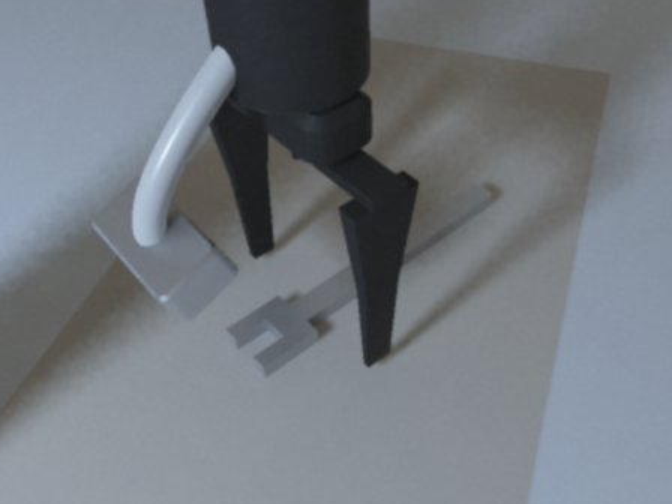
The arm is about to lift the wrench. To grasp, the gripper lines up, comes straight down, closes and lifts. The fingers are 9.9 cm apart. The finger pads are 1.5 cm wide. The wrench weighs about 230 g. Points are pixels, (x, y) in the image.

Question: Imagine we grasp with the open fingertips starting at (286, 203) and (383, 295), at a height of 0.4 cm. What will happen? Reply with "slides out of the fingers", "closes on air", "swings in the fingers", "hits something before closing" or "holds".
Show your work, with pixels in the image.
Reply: Way in: clear.
The fingers overlap it by 0.5 cm from their tips.
Width at the pads: 1.5 cm
Once gripped, the pads press on it head-on.
Weight: about 230 g
Center of mass: (364, 273), 0.2 cm horizontally from the middle of where it's gripped
The pads can hold that.
Answer: holds
